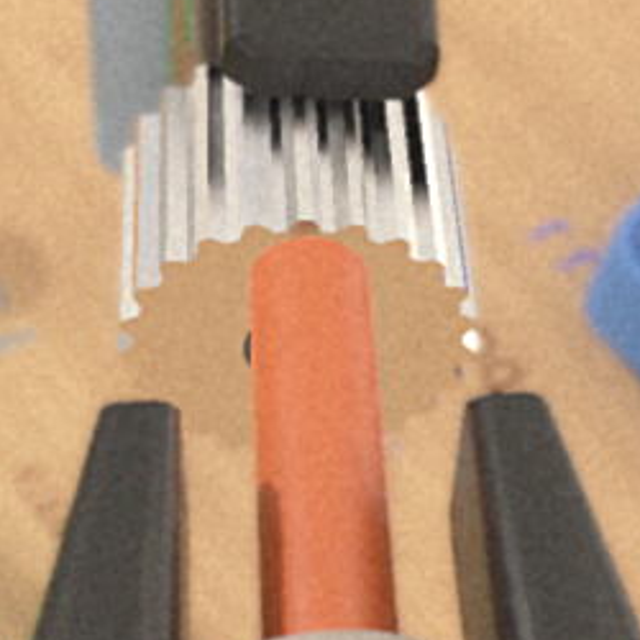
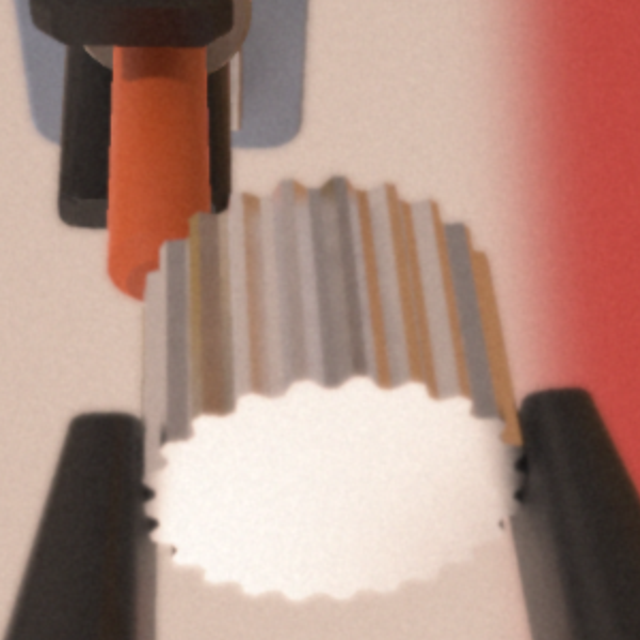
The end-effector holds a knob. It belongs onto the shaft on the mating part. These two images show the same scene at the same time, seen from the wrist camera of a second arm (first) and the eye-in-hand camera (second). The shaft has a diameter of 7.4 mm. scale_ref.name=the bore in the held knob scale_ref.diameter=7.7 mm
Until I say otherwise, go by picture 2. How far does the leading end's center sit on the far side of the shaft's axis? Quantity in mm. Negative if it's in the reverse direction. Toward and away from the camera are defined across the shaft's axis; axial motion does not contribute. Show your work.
Picture 2: leading end at [320, 307], shaft at [159, 283]
Picture 1: leading end at [299, 348], shaft at [308, 263]
Let g be the gap along the axis, d the offset away from picture 2's camera, and s the offset to the right in picture 2
s ≈ 11.2 mm
In picture 2 it looks 1.4 mm out along the axis: 0.73 g + 0.68 d - 0.05 s = 1.4
In picture 1 it looks -1.0 mm across the axis (right is positive): 1.0 d - 0.09 s = -1.0
Solving: g = 2.7 mm, d = 0.0 mm
Final answer: 0.0
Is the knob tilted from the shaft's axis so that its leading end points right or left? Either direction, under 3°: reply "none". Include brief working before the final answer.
Leading end at [320, 307]
10 mm back along its center line: [330, 420]
If it were straight, that would be at [330, 420]
The difference has a component of 0.0 px right
At about 15.14 px/mm, that's 0.0 / 15.14 = 0.0 mm
Its back end leans asin(0.0 / 10) = 0° that way
Final answer: none
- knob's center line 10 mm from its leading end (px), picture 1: [293, 241]
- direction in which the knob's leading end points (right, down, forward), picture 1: [0.06, 0.82, -0.57]
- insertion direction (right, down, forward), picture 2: [-0.10, -0.81, 0.58]
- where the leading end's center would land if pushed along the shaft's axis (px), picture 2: [317, 279]
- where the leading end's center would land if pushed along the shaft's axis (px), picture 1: [300, 378]
